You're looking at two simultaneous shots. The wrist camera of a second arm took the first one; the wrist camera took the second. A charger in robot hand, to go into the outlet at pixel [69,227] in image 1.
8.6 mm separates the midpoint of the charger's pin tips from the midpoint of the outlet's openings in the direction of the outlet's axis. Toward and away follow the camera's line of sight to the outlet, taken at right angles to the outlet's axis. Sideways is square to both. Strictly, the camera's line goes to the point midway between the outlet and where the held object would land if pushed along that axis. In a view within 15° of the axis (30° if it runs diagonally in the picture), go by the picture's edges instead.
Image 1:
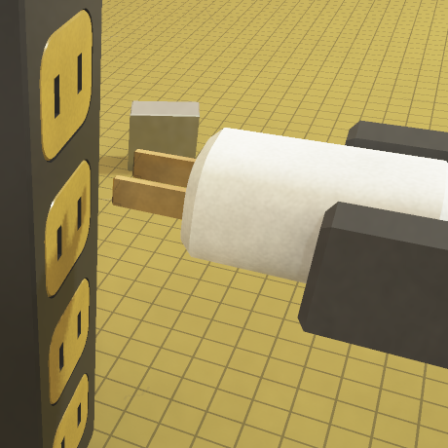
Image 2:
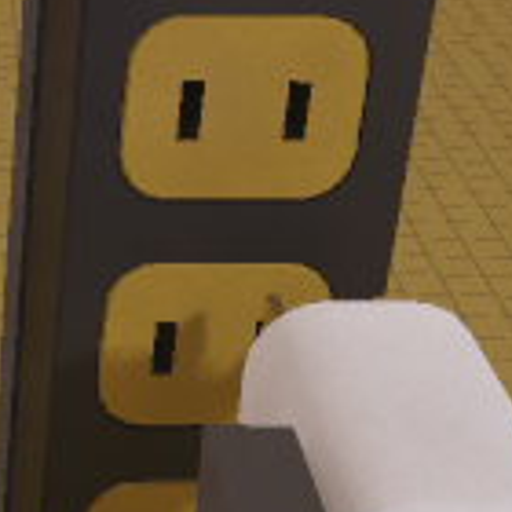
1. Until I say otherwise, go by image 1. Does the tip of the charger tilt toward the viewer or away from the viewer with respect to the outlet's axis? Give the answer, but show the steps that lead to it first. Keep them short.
If it were straight, the charger would be seen about 77° from end-on
It's seen about 74° from end-on
Its tail end leans 77 - 74 = 3° toward the viewer, so its tip points away from the viewer
Answer: away

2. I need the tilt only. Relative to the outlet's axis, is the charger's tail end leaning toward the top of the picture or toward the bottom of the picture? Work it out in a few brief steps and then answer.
Tip at [123, 176]
30 mm back along its center line: [271, 204]
If it were straight, that would be at [274, 196]
The difference has a component of 8.6 px toward the bottom of the picture
At about 5.2 px/mm, that's 8.6 / 5.2 = 1.7 mm
Its tail end leans asin(1.7 / 30) = 3° that way, so its tip points toward the top of the picture
Answer: down

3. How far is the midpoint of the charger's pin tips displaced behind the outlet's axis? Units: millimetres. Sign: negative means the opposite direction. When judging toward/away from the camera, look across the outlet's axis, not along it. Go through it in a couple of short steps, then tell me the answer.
Image 1: tip at [123, 176], outlet at [69, 227]
Image 2: tip at [322, 317], outlet at [214, 347]
Let g be the gap along the axis, d the offset away from image 1's camera, and s the offset downward in image 1
s ≈ -12.5 mm
In image 1 it looks 9.3 mm out along the axis: 0.96 g + 0.29 d + 0.01 s = 9.3
In image 2 it looks 2.2 mm out along the axis: 0.52 g + 0.73 d + 0.44 s = 2.2
Solving: g = 8.4 mm, d = 4.5 mm
Answer: 4.5
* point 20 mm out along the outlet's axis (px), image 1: [163, 243]
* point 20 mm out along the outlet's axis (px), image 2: [254, 429]
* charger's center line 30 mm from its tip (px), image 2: [383, 453]
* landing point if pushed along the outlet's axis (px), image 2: [302, 285]
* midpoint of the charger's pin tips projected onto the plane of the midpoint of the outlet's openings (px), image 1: [85, 170]
